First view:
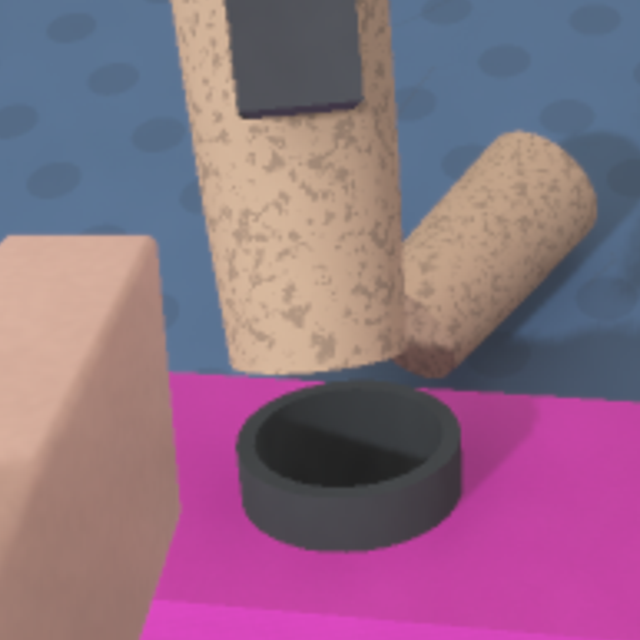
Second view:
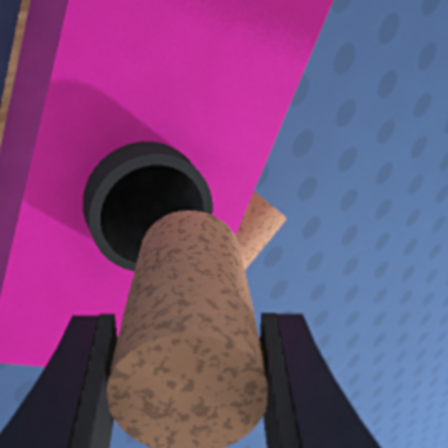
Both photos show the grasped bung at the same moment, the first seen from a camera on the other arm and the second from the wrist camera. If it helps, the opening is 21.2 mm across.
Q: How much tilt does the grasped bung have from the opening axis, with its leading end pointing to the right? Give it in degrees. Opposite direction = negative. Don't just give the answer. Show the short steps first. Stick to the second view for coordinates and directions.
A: Leading end at (190, 256)
30 mm back along its center line: (188, 356)
If it were straight, that would be at (252, 349)
The difference has a component of 61.4 px to the left
At about 6.4 px/mm, that's 61.4 / 6.4 = 9.6 mm
Its back end leans asin(9.6 / 30) = 19° that way, so its leading end points to the right
Final answer: +19
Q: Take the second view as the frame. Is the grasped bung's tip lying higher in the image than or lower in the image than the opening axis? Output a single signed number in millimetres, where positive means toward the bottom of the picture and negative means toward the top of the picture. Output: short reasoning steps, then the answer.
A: Leading end at (190, 256), opening at (153, 216)
Gap along the axis ≈ 12.6 mm
Pushed straight in, it lands at (171, 227)
Its miss has a component of 13.4 px toward the bottom of the picture
Scale that way ≈ 4.54 px/mm
Offset = 13.4 / 4.54 = 3.0 mm
Final answer: +3.0
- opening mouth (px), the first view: (348, 435)
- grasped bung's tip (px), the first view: (319, 355)
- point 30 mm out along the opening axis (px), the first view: (331, 188)
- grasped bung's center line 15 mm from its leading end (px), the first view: (304, 215)
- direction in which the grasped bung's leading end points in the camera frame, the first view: [0.09, 0.98, 0.19]
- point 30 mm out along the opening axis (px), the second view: (202, 294)
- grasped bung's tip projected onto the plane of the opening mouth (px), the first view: (327, 455)
